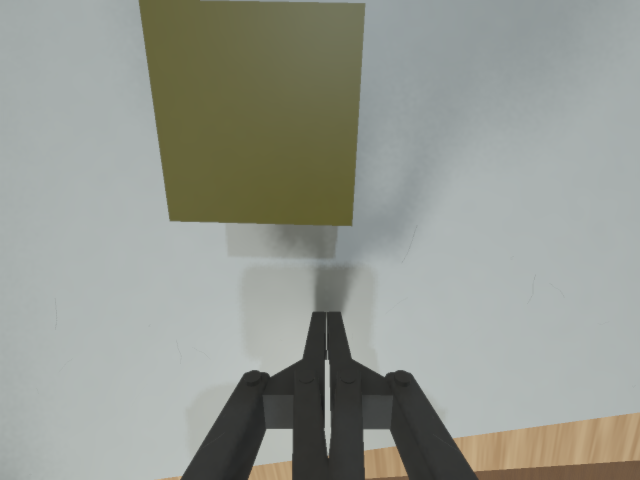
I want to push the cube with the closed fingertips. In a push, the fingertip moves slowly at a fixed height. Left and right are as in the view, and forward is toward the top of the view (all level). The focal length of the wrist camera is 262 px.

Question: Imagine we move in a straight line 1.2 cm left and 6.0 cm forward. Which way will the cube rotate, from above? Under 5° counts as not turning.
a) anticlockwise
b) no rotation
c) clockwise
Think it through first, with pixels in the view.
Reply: The push goes from (326, 324) to (294, 182).
In the view, it goes mostly up.
The center of mass is at (275, 135). Projected to the push's height, it's at (283, 140).
The push's line passes through the center of mass.
Pushing up, through the center of mass, slides it with almost no turn.
Answer: b

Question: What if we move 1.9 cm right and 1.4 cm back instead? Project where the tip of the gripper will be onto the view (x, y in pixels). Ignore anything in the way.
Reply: (370, 352)

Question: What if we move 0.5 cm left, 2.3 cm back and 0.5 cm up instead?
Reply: (314, 376)
